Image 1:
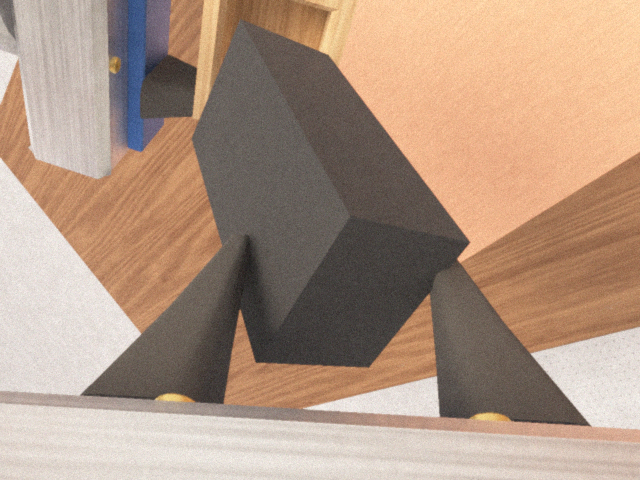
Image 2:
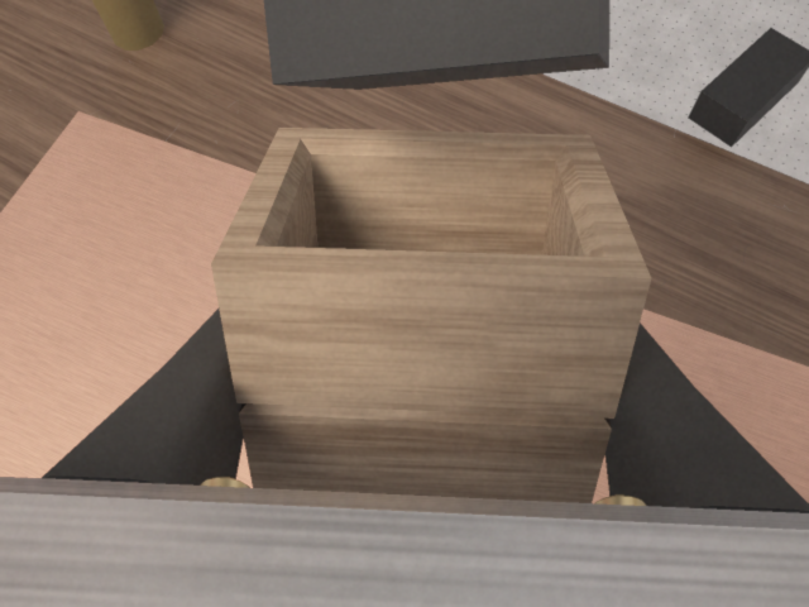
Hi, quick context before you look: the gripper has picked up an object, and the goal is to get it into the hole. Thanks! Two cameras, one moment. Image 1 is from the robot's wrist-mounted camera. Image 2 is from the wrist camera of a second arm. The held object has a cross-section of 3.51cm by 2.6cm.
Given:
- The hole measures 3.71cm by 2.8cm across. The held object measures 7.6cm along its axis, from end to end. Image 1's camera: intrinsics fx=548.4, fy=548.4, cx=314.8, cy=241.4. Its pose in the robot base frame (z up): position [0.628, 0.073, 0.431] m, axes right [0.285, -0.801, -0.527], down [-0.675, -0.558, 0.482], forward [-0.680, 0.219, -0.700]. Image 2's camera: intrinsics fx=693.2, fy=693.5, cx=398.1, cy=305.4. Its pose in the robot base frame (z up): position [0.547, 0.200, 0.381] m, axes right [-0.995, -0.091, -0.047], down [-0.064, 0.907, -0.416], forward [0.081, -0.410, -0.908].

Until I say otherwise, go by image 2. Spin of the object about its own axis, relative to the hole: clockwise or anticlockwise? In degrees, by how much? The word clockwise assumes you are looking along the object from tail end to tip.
Clockwise, 15°

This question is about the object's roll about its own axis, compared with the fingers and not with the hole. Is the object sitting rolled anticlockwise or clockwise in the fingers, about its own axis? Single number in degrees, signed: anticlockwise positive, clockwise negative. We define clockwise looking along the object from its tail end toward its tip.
-28

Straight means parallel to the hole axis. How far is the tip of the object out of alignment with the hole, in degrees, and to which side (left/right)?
5 degrees, right

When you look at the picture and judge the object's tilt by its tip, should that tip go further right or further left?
The tip should go further left.

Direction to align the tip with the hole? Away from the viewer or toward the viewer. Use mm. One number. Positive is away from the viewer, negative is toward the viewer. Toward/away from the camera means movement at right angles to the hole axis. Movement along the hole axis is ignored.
0.0

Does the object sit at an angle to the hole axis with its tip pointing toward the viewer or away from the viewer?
Toward

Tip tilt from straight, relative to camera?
21° toward the camera.

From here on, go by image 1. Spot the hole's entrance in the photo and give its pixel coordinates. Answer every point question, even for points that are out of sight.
(268, 63)

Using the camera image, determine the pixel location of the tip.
(258, 97)

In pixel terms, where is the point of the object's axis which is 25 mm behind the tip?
(283, 146)

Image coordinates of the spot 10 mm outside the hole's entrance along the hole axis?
(263, 80)

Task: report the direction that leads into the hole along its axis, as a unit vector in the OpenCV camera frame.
[0.07, -0.69, 0.72]

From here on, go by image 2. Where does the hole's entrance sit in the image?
(431, 189)

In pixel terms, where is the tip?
(453, 75)

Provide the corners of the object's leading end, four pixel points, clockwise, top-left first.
(272, 85), (599, 54), (609, 68), (358, 89)

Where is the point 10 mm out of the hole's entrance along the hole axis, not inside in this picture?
(433, 116)

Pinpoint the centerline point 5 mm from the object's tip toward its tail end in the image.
(451, 31)

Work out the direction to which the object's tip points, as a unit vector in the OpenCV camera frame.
[0.07, 0.96, 0.26]

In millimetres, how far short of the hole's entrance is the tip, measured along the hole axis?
15.2 mm

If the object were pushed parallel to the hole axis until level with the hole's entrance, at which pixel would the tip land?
(447, 189)

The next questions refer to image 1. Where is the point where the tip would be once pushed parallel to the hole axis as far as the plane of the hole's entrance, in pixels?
(266, 70)

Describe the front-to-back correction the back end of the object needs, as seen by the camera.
Leaning away from the camera

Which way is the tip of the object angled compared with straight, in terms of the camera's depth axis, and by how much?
Away from the camera, 7°

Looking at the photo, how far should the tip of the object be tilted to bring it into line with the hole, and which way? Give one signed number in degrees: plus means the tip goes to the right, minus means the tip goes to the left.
21°
